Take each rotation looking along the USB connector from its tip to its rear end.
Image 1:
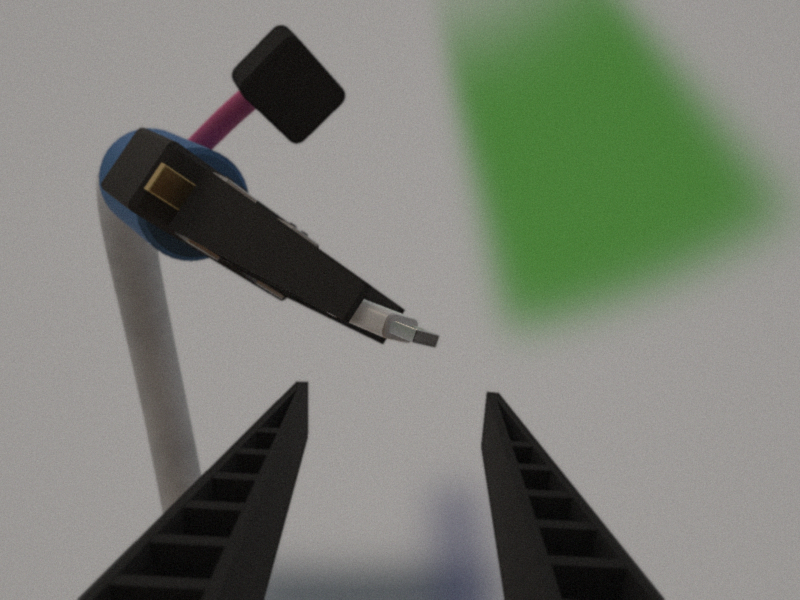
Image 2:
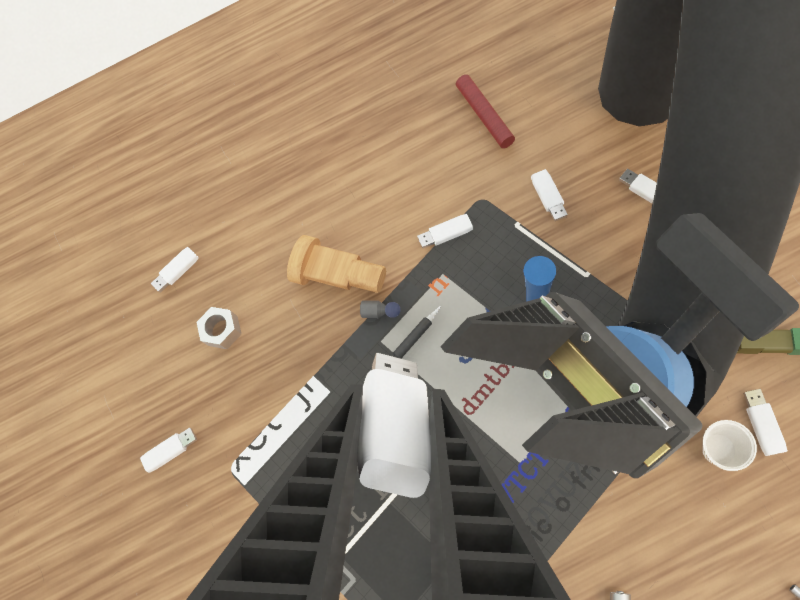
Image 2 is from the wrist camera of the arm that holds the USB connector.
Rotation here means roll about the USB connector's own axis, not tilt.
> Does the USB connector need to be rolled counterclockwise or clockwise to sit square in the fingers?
Clockwise
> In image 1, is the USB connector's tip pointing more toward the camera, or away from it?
Toward
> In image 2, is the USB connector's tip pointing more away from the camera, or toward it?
Away
